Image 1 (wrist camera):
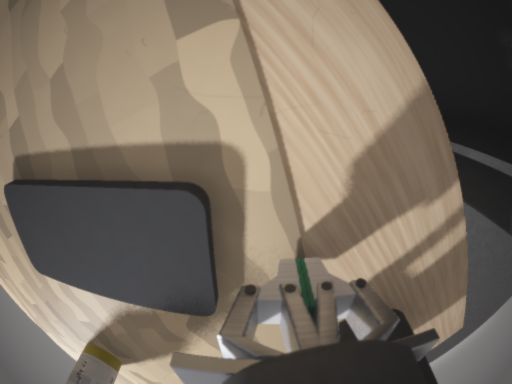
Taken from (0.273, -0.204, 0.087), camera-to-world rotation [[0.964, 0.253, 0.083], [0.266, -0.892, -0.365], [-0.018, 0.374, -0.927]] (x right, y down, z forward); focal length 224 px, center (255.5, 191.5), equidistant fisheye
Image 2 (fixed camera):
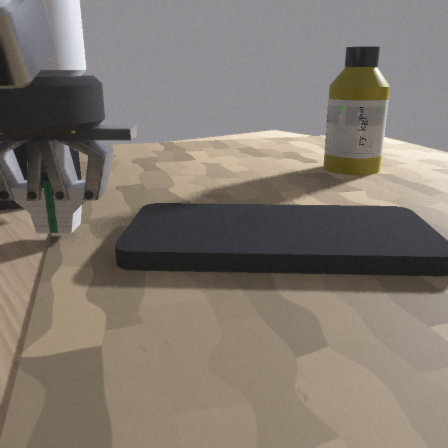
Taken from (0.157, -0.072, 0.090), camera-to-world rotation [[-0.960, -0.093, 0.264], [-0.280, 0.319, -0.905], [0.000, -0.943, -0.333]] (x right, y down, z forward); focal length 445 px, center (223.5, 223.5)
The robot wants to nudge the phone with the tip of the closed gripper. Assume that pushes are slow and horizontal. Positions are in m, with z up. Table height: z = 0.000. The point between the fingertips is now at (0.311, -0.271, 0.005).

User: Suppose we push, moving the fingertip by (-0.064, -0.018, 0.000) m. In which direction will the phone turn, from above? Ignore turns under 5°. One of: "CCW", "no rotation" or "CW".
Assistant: no rotation

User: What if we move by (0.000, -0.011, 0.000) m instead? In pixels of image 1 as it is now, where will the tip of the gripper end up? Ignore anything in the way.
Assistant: (290, 285)
